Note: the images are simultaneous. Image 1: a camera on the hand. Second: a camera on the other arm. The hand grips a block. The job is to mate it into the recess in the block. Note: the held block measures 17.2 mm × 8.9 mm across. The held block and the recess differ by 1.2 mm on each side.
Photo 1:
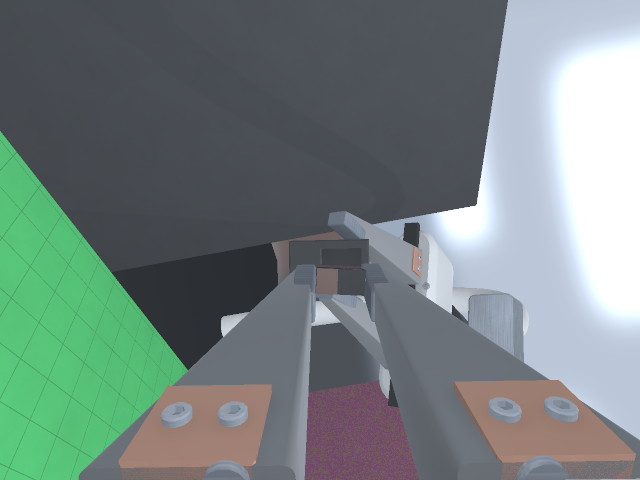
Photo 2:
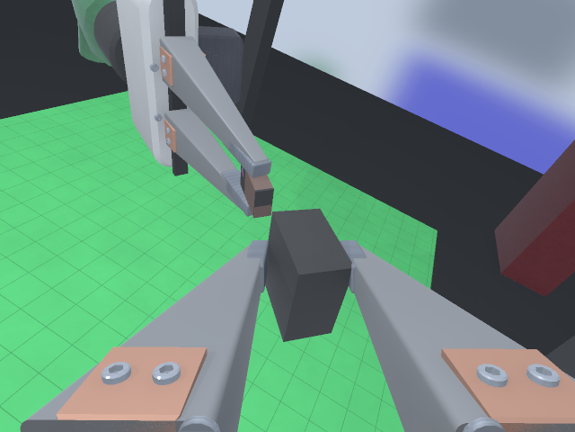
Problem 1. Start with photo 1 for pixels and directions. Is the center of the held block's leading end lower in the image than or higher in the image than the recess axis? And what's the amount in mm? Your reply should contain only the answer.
7.7 mm lower
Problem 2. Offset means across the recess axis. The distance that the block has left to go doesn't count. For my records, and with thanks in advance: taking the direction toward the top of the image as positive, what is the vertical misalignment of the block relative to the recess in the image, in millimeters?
-7.7 mm
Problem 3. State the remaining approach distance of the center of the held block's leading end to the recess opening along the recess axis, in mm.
23.0 mm
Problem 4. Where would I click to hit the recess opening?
(340, 259)
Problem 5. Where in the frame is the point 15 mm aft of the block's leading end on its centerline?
(339, 279)
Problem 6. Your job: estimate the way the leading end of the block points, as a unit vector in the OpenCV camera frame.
[0.01, 0.02, 1.00]
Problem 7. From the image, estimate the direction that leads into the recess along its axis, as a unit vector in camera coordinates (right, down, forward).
[0.10, 0.08, 0.99]
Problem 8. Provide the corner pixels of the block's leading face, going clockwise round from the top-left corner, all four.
(317, 264), (358, 266), (357, 287), (316, 285)
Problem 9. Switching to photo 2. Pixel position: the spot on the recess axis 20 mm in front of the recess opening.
(281, 206)
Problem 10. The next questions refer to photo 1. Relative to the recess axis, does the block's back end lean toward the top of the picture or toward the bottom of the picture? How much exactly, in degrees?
4° down
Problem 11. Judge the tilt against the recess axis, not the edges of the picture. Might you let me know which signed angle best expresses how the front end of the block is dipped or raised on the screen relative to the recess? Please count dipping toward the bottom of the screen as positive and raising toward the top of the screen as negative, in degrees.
-4°
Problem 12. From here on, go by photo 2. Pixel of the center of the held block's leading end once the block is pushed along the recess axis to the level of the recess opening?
(276, 235)
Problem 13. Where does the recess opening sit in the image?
(293, 233)
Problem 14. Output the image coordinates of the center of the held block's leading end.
(263, 204)
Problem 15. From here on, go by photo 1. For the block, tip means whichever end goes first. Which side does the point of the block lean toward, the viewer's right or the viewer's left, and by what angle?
The viewer's left, 6°
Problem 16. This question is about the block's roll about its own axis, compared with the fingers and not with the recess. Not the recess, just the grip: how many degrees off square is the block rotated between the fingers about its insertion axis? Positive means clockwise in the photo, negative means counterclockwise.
4°
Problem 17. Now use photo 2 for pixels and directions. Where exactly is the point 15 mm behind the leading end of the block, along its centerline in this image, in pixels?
(255, 184)
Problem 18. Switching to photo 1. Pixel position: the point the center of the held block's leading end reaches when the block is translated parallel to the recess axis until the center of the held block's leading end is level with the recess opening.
(340, 275)
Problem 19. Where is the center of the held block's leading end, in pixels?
(337, 276)
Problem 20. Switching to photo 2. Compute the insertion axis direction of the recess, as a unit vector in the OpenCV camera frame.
[0.29, 0.61, -0.74]
